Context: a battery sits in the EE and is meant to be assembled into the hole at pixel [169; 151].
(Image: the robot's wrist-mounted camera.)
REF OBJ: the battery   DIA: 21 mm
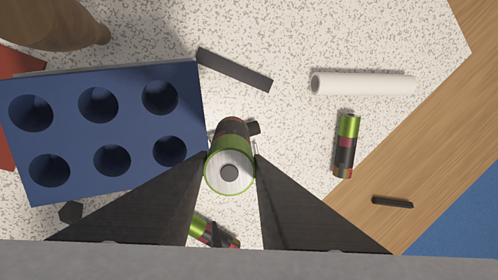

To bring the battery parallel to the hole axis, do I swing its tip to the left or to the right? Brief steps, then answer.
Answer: Tip at [232, 132]
50 mm back along its center line: [230, 156]
If it were straight, that would be at [253, 158]
The difference has a component of 20.8 px to the left
At about 2.12 px/mm, that's 20.8 / 2.12 = 9.8 mm
Its rear end leans asin(9.8 / 50) = 11° that way, so its tip points to the right
So: Left
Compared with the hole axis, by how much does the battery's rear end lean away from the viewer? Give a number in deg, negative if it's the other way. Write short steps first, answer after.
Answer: Tip at [232, 132]
50 mm back along its center line: [230, 156]
If it were straight, that would be at [253, 158]
The difference has a component of 8.2 px toward the viewer
At about 1.97 px/mm, that's 8.2 / 1.97 = 4.2 mm
Its rear end leans asin(4.2 / 50) = 5° that way, so its tip points away from the viewer
So: -5
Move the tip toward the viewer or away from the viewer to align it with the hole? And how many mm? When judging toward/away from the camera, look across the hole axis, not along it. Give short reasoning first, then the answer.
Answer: Tip at [232, 132], hole at [169, 151]
Gap along the axis ≈ 8.1 mm
Pushed straight in, it lands at [229, 129]
Its miss has a component of 2.1 px toward the viewer
Scale that way ≈ 1.47 px/mm
Offset = 2.1 / 1.47 = 1.4 mm
So: 1.4 mm away
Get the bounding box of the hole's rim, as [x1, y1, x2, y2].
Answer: [152, 135, 187, 167]
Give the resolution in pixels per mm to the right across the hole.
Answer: 1.6
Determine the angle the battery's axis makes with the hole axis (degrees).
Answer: 12
